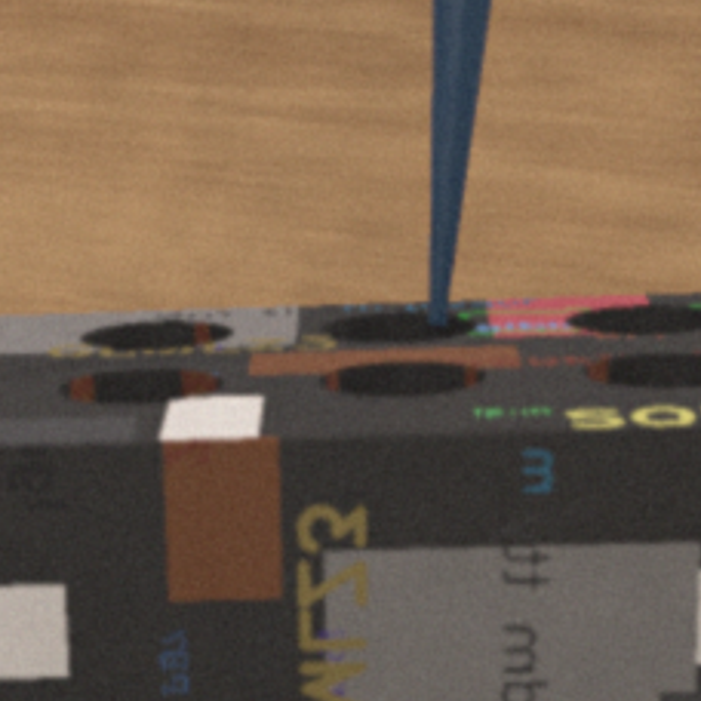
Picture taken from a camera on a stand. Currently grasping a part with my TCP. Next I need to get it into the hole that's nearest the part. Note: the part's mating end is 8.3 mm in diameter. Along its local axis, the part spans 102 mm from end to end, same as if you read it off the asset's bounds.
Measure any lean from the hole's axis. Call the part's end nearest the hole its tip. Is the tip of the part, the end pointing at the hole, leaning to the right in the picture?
No
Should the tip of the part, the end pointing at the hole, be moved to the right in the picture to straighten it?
Yes
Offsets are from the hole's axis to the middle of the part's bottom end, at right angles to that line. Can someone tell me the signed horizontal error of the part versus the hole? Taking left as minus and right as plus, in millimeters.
+4 mm
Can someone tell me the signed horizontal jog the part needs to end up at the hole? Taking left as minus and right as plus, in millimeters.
-4 mm
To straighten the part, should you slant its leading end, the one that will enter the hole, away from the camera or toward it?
away
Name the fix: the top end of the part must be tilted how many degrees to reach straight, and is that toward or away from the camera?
18 degrees toward the camera
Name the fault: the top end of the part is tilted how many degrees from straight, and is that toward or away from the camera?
18 degrees away from the camera
